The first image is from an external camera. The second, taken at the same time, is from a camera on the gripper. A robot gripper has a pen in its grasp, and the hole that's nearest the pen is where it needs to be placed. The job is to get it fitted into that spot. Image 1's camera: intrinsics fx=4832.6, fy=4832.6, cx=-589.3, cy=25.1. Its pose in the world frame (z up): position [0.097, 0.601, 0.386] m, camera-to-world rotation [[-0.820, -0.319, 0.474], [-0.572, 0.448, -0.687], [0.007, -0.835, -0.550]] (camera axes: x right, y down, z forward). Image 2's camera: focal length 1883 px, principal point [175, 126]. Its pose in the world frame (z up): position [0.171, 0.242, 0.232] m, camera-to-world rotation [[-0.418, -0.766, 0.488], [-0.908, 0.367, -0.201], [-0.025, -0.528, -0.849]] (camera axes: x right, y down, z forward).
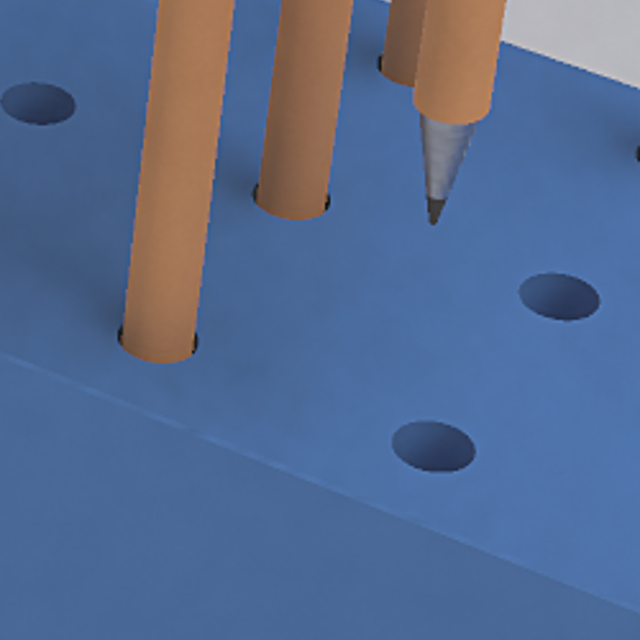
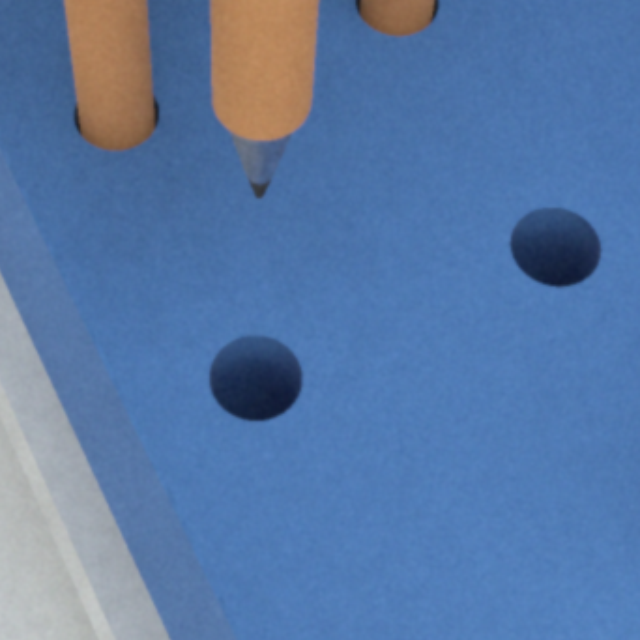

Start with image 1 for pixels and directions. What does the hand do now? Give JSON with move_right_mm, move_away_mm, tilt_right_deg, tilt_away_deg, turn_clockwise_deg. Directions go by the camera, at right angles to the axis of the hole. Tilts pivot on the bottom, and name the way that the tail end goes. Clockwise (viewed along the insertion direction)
{"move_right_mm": 3.5, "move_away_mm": -3.6, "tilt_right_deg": 0, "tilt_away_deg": 0, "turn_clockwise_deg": 0}
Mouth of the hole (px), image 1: [433, 446]
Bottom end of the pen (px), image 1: [432, 222]
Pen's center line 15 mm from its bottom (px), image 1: [451, 103]
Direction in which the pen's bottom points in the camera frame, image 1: [-0.01, 0.84, 0.55]
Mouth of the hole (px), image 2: [255, 377]
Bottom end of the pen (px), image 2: [259, 194]
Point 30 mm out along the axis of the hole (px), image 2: [260, 224]
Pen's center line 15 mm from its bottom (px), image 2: [261, 98]
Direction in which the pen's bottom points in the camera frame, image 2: [0.02, 0.53, 0.85]
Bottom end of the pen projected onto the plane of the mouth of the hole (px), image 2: [255, 329]
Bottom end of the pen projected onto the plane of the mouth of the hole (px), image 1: [402, 420]

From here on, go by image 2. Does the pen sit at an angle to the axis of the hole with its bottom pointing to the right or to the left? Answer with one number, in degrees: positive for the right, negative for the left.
0
